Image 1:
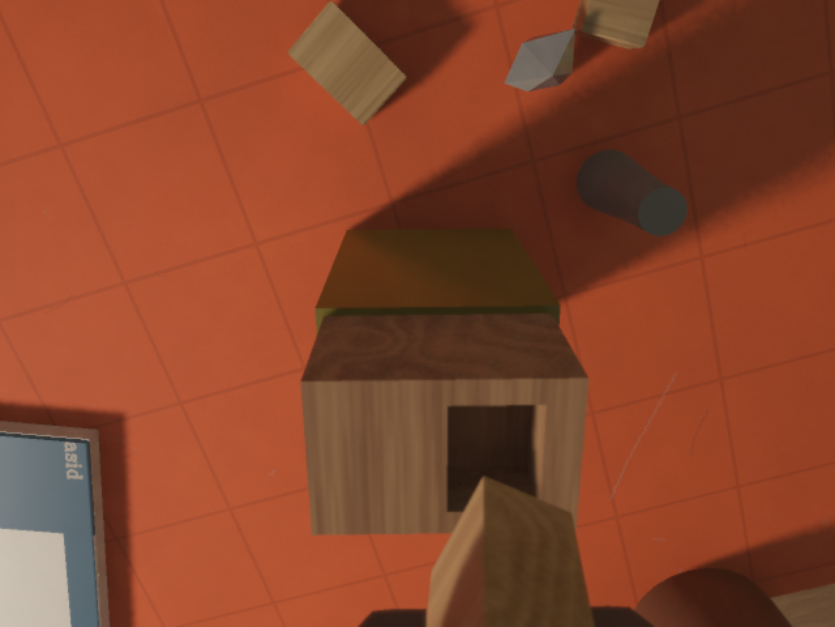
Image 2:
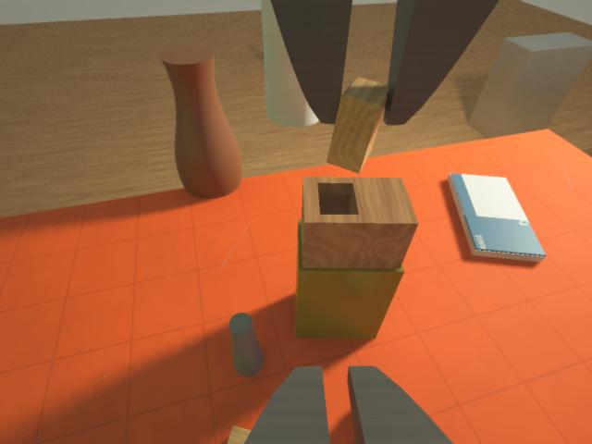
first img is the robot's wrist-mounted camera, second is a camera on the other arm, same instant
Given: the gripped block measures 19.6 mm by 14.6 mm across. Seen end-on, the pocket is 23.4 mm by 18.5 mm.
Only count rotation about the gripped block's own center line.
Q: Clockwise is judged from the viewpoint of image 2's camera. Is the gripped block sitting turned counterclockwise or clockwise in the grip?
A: clockwise

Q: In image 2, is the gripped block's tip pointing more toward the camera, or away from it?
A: away

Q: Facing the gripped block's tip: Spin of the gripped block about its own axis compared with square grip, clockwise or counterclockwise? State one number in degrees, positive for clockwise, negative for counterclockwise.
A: -24

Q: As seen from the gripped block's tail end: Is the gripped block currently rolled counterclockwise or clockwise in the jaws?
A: clockwise

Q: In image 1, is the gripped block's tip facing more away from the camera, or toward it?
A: away
